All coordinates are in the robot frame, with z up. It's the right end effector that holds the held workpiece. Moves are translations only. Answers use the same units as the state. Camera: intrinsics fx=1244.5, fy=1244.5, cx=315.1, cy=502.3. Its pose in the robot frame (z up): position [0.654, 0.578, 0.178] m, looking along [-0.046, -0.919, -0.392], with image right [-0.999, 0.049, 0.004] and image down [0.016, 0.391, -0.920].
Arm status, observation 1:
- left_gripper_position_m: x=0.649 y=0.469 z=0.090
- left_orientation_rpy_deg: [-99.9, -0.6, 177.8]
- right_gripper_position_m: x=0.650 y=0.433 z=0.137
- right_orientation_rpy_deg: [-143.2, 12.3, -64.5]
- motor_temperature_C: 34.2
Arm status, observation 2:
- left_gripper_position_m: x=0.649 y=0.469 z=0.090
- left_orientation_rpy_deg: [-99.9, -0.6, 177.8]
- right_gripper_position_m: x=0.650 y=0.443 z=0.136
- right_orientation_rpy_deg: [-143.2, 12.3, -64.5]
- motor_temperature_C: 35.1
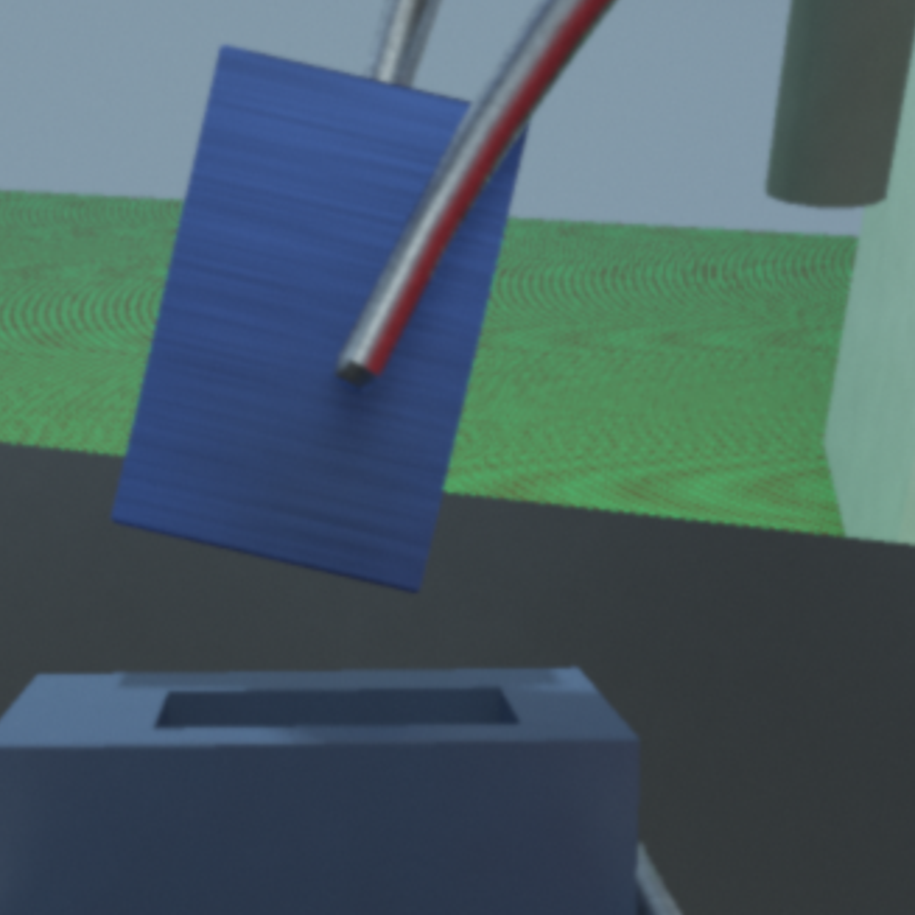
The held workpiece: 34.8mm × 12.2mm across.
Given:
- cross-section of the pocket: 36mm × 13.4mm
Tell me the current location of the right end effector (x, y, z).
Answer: x=0.650 y=0.443 z=0.136
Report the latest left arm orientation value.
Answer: [-99.9, -0.6, 177.8]
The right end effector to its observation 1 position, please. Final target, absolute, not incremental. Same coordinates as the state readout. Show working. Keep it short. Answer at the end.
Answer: Now at x=0.650 y=0.443 z=0.136
Move by x=0.000 y=-0.010 z=0.001
x: 0.650 + 0.000 = 0.650
y: 0.443 - 0.010 = 0.433
z: 0.136 + 0.001 = 0.137
=> x=0.650 y=0.433 z=0.137
